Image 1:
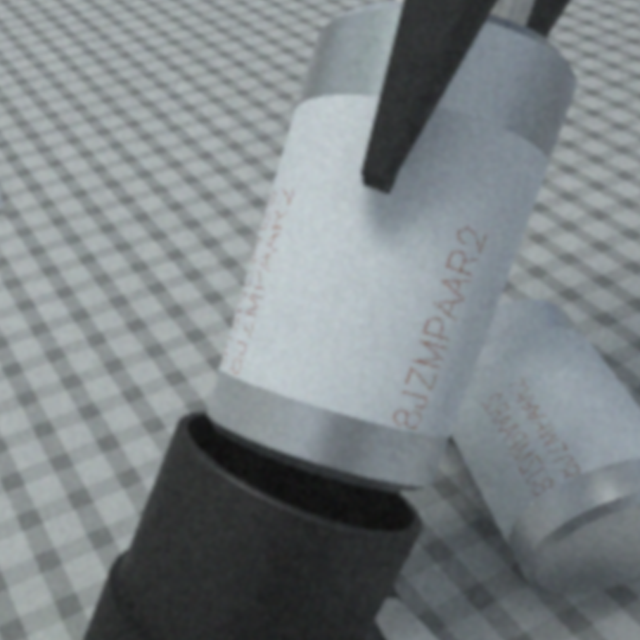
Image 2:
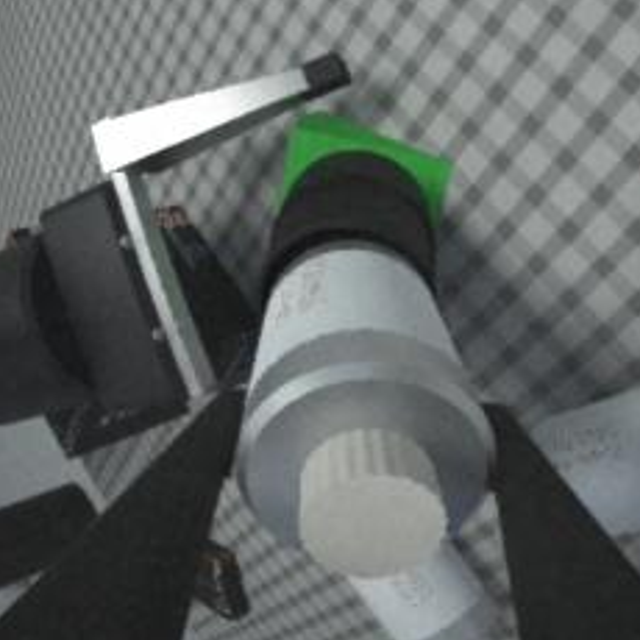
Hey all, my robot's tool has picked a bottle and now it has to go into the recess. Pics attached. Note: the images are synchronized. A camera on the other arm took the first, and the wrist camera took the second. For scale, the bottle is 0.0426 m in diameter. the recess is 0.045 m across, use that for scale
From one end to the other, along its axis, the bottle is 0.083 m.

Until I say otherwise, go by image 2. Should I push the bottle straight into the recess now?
Not yet. Tilt the bottle's back end 4 degrees to the left and 7 degrees further from the camera, pivoting on its leading end. Move the bottle 2 mm to the left and 1 mm nearer to the camera. Then slide it straight in.
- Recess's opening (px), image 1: (299, 467)
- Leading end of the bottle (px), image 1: (313, 454)
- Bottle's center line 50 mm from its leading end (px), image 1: (403, 181)
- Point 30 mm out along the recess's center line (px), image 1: (368, 315)
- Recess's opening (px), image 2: (345, 306)
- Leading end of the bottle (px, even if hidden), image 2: (350, 316)
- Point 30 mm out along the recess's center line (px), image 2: (337, 370)
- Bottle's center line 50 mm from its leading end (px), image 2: (360, 417)
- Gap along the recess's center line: 3 mm
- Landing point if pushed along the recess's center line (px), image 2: (351, 310)
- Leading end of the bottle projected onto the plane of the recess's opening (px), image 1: (307, 468)
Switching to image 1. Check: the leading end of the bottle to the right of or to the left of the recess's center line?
Right
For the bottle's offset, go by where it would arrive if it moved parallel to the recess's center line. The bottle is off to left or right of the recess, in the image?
Right
